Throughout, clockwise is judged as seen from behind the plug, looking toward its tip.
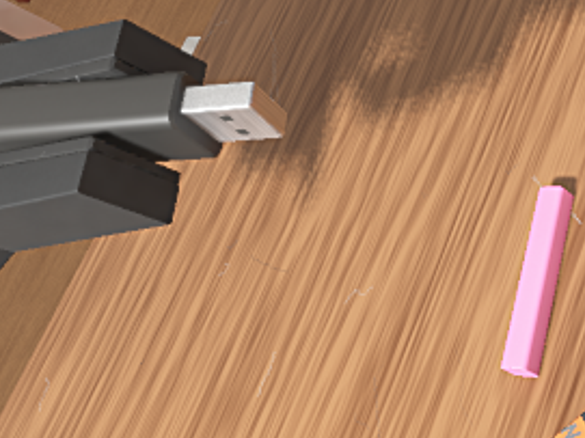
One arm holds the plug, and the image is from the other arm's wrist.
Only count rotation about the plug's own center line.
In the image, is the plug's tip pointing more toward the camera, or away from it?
Toward
